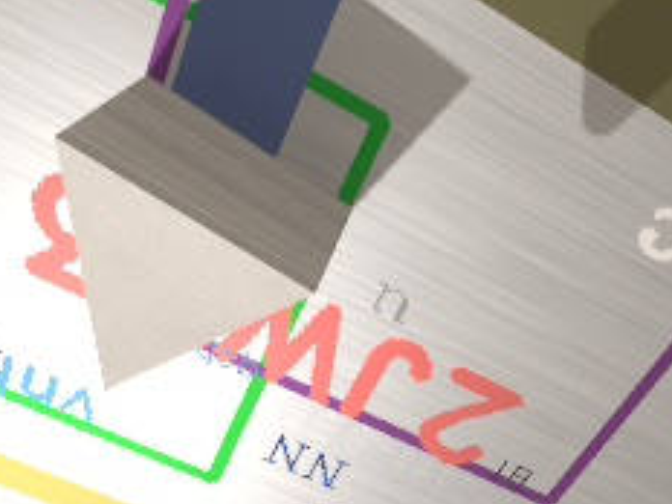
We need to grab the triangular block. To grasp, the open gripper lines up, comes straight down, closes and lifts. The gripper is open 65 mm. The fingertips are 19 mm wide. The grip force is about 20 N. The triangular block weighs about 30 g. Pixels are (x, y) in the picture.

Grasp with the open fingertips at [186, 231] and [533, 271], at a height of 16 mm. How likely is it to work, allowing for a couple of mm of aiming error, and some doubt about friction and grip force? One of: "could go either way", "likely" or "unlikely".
unlikely
